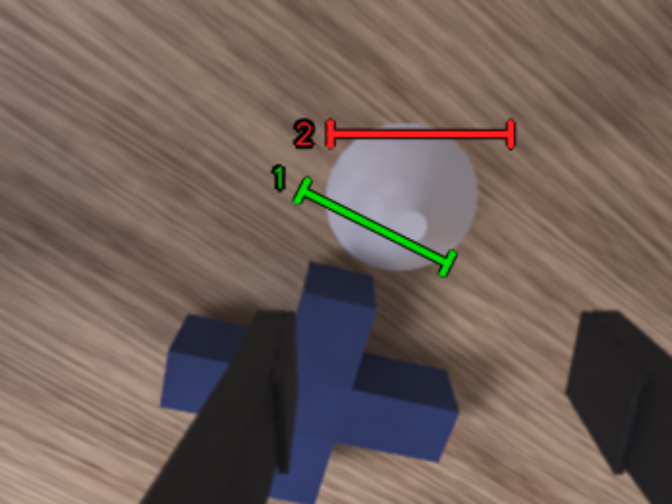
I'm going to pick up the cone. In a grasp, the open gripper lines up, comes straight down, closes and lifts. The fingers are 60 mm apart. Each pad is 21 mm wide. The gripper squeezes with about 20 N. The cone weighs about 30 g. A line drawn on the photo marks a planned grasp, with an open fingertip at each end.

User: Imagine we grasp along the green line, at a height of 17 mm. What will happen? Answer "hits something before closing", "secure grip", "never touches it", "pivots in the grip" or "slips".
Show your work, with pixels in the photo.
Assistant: Open fingertips: (302, 190) and (447, 263)
Way in: clear.
The fingers overlap it by 13 mm from their tips.
They meet a corner or a slope.
That's too steep for friction to hold.
Answer: slips
